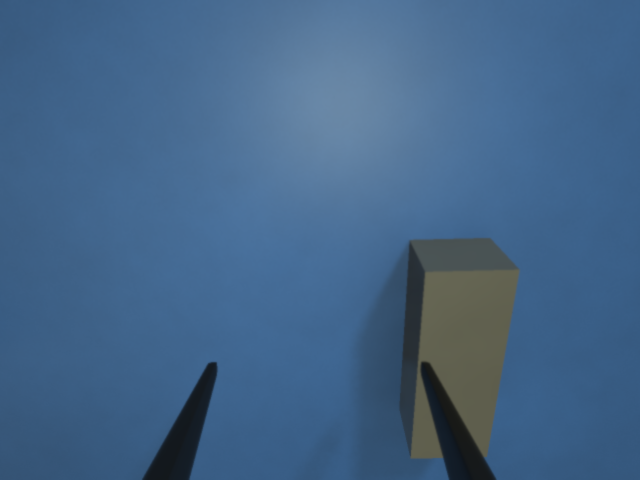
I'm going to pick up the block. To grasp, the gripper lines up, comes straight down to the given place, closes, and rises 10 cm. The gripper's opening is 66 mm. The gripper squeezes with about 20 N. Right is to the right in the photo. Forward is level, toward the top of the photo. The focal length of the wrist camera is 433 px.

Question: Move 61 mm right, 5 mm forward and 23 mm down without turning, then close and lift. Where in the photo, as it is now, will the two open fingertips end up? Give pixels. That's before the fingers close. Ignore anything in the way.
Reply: [394, 314] and [573, 313]

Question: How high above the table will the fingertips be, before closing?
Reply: 10 mm

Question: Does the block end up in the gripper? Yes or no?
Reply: Yes

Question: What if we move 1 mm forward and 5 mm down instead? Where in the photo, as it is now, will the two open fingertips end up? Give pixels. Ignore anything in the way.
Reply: [219, 355] and [417, 354]

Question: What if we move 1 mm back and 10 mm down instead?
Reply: [223, 348] and [414, 348]
